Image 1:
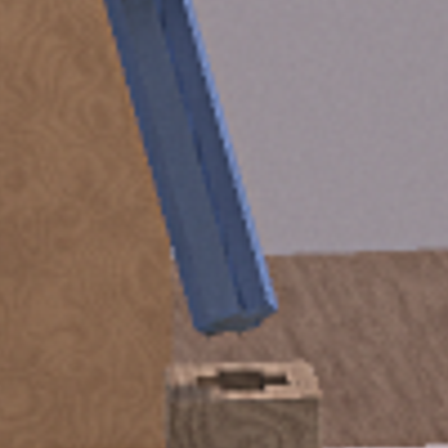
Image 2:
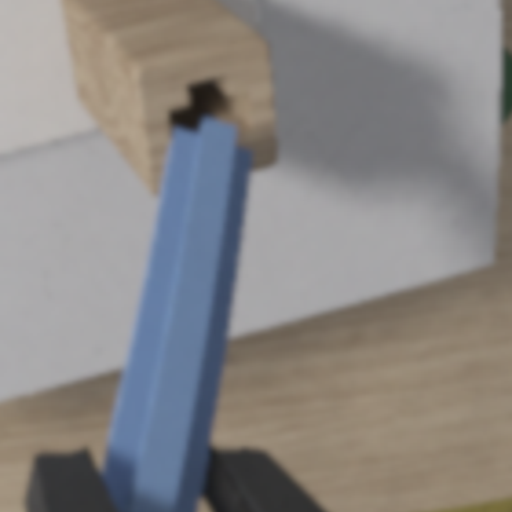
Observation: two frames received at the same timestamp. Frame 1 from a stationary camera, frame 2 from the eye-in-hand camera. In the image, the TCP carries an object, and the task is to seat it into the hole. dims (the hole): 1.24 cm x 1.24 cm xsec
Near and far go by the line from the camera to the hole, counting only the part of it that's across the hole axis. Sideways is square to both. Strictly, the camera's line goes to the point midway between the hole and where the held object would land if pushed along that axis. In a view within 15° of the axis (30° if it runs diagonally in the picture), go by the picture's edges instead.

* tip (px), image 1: [237, 324]
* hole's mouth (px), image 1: [241, 380]
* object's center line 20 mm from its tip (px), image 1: [199, 187]
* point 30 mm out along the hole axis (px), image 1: [239, 161]
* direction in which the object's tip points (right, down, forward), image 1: [0.25, 0.95, -0.19]
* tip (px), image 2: [211, 147]
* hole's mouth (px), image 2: [210, 119]
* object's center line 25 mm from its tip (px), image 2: [188, 285]
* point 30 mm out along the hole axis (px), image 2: [305, 221]
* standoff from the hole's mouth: 7.1 mm
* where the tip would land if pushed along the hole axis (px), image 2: [191, 126]
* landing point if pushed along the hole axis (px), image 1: [238, 375]
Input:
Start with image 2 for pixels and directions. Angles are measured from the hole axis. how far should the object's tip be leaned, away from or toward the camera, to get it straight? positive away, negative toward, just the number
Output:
-5.7°
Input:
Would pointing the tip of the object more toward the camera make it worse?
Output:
No
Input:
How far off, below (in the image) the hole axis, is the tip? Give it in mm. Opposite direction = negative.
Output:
+2.6
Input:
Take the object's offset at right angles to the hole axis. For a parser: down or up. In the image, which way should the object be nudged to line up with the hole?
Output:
up
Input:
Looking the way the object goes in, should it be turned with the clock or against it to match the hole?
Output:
Against it
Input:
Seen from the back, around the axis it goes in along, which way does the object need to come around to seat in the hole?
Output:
Counterclockwise
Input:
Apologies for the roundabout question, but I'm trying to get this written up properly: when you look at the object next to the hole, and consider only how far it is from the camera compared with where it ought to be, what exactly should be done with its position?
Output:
Move it farther from the camera
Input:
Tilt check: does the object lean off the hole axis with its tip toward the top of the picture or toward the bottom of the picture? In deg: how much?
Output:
32.0° up
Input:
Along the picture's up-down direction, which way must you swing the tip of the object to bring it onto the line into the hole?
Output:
Downward
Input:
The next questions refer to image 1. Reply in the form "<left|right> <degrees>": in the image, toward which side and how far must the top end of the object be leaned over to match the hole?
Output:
right 14.5
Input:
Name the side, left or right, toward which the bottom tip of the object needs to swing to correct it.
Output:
left
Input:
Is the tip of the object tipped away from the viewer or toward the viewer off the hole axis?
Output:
toward
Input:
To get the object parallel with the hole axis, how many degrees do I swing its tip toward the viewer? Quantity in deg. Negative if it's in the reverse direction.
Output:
-29.4
